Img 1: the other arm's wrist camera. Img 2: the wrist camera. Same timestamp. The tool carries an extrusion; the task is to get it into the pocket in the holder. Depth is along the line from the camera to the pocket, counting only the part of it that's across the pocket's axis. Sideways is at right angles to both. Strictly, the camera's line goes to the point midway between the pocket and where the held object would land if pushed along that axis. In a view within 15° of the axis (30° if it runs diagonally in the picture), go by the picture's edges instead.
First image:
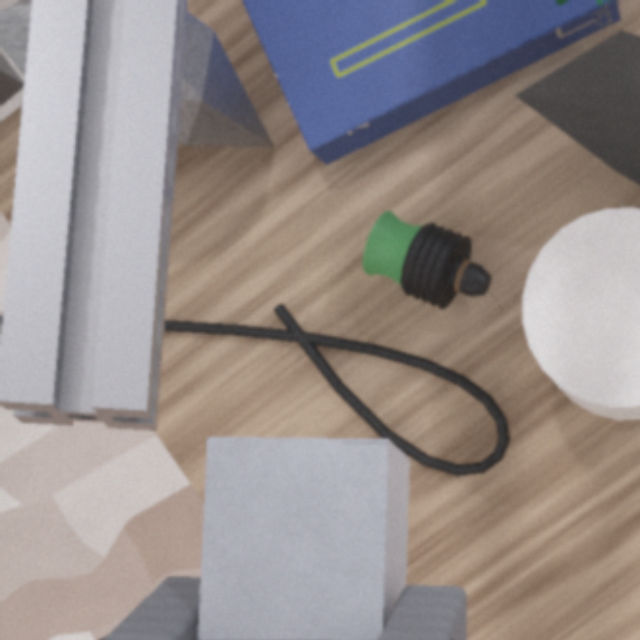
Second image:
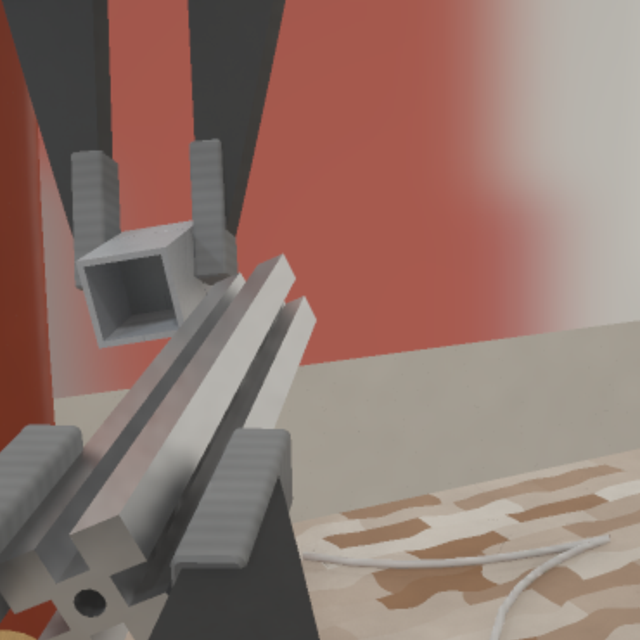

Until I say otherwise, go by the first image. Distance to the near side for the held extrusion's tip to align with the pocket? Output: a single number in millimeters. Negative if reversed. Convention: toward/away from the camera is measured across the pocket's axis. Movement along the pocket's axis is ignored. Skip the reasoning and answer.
12.1

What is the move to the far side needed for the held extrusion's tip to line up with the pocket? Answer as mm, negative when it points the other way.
-12.1

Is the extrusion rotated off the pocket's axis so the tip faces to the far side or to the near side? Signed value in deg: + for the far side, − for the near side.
-1

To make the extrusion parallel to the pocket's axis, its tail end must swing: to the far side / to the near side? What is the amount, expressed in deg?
Near side, 1°

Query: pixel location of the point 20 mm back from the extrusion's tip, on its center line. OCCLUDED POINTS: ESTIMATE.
(95, 249)

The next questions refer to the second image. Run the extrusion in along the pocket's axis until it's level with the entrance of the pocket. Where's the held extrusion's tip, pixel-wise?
(269, 296)

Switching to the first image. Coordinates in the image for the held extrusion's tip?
(81, 417)

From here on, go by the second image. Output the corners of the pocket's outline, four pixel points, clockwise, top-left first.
(83, 266), (160, 254), (179, 329), (103, 341)

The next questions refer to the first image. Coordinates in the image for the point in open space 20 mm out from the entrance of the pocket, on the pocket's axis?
(322, 275)

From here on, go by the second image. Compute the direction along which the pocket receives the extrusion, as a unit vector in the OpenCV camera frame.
[-0.01, -0.28, 0.96]

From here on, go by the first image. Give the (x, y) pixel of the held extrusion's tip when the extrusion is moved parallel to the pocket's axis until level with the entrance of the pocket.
(79, 449)

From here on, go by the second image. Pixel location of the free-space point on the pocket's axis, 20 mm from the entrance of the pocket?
(100, 326)

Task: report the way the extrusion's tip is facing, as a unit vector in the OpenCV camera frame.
[-0.01, -0.31, 0.95]

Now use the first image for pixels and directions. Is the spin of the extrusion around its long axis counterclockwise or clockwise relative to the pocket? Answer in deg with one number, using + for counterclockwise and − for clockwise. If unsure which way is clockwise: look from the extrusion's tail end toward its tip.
15

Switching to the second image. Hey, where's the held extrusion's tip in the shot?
(266, 301)

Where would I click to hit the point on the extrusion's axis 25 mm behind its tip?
(242, 342)

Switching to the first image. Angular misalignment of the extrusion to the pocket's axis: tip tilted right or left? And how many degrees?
Left, 1°

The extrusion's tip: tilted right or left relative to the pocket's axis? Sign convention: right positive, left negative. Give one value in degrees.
-1

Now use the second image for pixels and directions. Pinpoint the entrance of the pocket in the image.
(131, 298)

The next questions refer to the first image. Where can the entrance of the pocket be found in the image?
(316, 448)

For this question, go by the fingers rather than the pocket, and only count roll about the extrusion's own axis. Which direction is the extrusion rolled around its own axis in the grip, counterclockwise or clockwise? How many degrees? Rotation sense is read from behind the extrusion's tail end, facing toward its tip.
Counterclockwise, 25°

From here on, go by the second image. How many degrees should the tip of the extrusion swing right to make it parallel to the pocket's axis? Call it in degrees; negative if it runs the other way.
0
